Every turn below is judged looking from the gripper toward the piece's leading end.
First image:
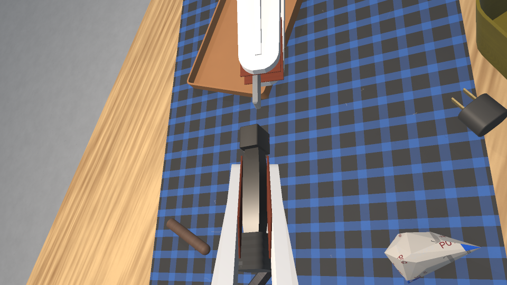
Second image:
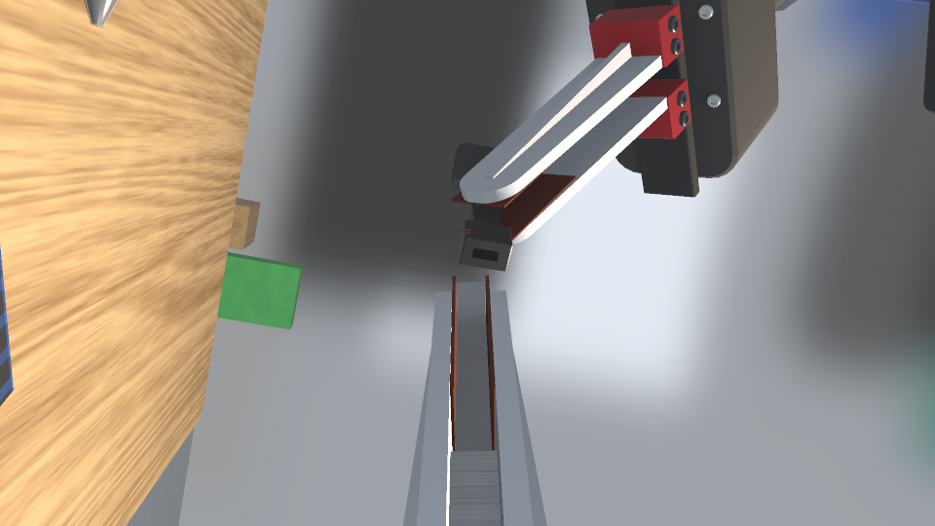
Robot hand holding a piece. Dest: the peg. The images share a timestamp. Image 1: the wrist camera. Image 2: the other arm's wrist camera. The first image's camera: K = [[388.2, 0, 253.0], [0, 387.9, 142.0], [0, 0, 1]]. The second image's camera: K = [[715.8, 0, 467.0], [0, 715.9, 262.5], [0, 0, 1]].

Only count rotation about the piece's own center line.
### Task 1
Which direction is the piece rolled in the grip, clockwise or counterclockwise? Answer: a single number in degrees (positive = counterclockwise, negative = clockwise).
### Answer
25.9
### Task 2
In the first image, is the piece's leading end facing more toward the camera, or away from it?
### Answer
away
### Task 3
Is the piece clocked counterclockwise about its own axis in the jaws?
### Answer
yes
